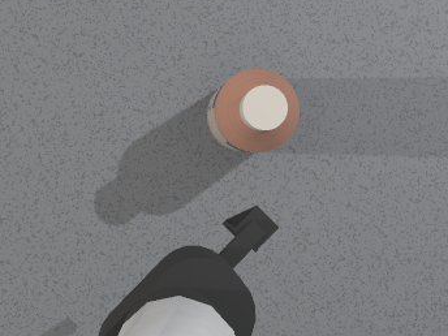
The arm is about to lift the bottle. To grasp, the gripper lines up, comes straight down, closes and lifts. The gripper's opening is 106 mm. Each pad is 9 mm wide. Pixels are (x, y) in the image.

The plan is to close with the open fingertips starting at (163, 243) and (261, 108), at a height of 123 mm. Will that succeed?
No.
